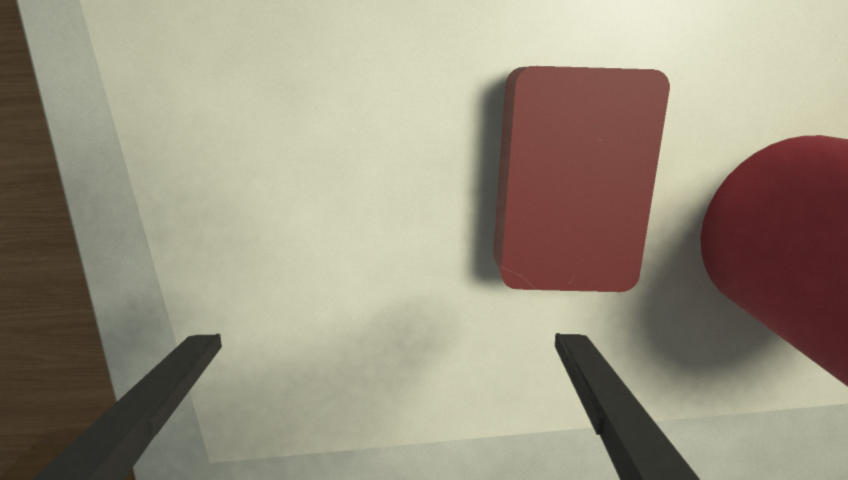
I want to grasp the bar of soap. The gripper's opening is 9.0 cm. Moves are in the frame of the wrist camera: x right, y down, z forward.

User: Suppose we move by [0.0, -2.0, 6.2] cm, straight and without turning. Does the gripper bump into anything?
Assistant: Yes.

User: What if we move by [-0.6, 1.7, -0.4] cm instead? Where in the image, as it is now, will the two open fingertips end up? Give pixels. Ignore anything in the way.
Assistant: [192, 409] and [534, 408]

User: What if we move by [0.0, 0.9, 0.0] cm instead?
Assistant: [221, 375] and [554, 374]
